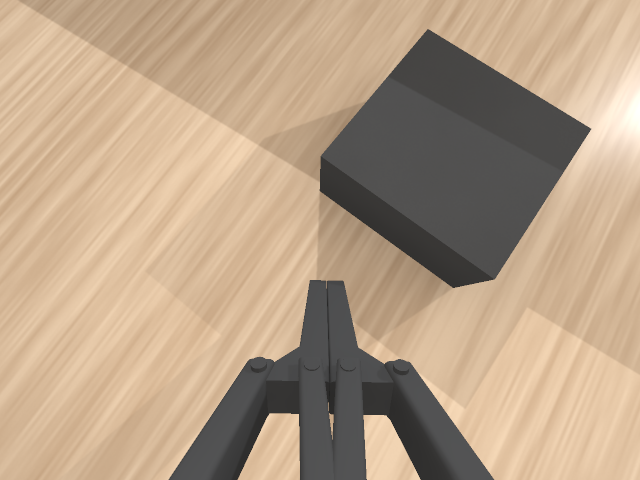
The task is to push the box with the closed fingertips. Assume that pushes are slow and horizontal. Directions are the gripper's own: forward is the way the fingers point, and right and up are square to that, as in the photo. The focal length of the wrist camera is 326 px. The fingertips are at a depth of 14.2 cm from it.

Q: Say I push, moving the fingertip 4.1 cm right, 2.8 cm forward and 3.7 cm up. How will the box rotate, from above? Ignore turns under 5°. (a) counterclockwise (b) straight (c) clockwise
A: b
